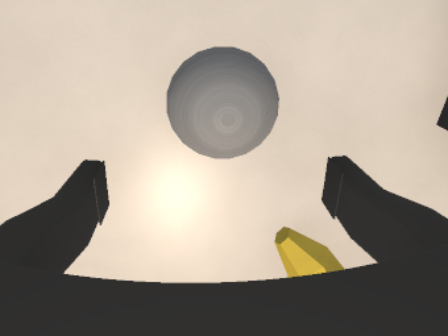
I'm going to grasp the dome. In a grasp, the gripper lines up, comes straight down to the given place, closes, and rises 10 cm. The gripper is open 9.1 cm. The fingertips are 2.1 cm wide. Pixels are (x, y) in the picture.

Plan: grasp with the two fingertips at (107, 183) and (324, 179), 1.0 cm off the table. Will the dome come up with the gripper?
No
